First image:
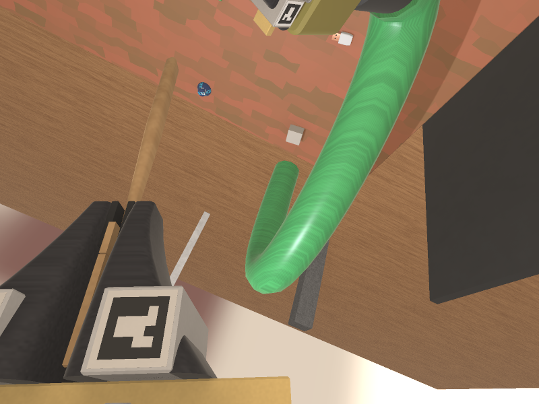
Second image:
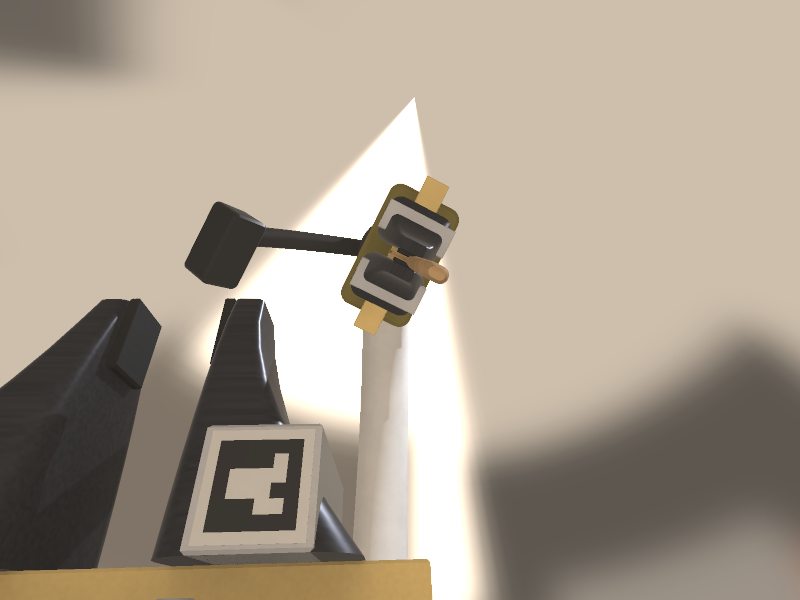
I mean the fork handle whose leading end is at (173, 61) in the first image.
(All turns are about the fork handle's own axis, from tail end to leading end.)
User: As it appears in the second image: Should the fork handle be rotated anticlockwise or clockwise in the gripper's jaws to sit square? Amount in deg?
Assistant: 0°
